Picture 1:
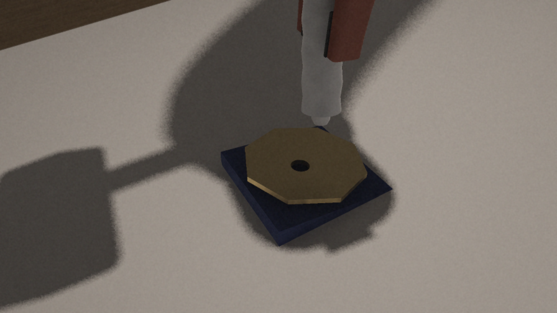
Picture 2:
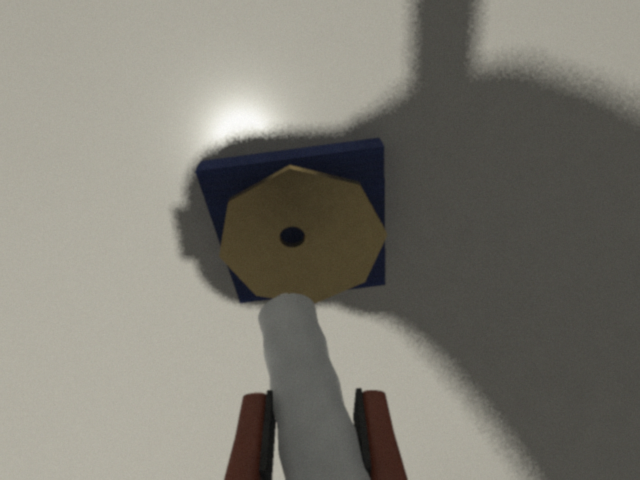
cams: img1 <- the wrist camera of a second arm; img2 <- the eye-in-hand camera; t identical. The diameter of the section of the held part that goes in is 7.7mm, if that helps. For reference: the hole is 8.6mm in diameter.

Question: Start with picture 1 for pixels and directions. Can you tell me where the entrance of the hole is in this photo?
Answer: (300, 165)

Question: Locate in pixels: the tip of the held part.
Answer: (320, 123)

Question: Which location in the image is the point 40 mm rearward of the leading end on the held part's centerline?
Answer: (323, 23)

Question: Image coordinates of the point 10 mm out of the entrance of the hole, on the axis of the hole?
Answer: (302, 147)

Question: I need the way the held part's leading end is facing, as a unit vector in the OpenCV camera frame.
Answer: [0.02, 0.89, 0.46]

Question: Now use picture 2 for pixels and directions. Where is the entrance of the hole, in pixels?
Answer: (292, 237)

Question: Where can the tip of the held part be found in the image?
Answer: (283, 300)

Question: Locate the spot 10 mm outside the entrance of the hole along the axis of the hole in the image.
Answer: (292, 256)

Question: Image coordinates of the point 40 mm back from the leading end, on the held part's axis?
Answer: (316, 435)

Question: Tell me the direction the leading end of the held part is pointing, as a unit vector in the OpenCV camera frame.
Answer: [-0.24, -0.58, 0.78]

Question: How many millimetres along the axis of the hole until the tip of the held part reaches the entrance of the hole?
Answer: 22.9 mm

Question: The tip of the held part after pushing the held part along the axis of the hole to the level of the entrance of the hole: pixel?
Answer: (284, 251)

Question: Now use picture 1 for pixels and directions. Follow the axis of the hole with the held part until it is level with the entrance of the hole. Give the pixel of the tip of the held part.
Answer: (315, 166)

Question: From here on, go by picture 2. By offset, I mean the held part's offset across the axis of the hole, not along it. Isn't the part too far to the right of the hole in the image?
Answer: No

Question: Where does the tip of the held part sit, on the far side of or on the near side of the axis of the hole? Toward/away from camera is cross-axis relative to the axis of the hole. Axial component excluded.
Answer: far side

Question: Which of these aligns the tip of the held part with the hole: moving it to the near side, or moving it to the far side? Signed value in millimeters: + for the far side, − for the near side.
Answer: -6.1

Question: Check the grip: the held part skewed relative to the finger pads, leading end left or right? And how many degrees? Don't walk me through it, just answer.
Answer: left, 13°
